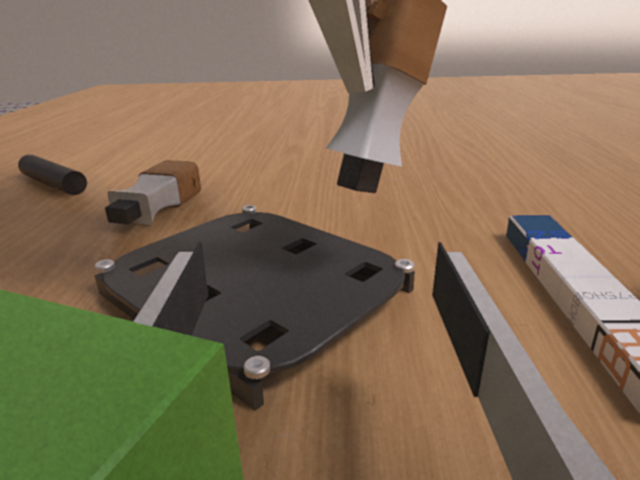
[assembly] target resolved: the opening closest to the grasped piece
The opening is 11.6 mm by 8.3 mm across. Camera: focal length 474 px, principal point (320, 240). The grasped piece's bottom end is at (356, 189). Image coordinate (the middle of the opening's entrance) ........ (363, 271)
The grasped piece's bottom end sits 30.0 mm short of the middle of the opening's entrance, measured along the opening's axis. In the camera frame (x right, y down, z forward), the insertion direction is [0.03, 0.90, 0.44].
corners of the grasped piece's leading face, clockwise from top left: (335, 185), (356, 187), (376, 193), (355, 191)
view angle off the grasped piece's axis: 85 degrees
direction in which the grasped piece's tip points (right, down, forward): [-0.23, 0.95, 0.20]
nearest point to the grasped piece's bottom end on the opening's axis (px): (365, 185)
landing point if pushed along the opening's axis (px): (355, 276)

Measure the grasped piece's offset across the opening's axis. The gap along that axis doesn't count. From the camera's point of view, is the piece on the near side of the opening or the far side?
The near side.

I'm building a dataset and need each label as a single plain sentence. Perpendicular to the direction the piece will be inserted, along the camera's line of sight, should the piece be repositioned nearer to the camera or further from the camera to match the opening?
It should be repositioned further from the camera.

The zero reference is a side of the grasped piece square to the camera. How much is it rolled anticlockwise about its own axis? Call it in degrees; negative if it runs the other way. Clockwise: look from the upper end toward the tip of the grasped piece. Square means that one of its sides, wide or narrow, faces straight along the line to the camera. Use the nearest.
-35

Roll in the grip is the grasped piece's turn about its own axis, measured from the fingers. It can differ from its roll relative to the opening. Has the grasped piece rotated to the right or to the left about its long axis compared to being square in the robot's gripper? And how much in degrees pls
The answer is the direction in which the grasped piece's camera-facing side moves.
8 degrees left

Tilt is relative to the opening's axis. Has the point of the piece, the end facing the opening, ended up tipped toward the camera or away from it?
Toward the camera

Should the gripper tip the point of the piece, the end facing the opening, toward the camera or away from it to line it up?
Away from it

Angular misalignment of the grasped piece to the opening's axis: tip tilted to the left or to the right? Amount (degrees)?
14 degrees left

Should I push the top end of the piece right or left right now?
Left

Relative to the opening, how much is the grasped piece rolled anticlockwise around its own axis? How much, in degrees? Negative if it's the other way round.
0
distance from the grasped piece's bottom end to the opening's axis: 4.4 mm
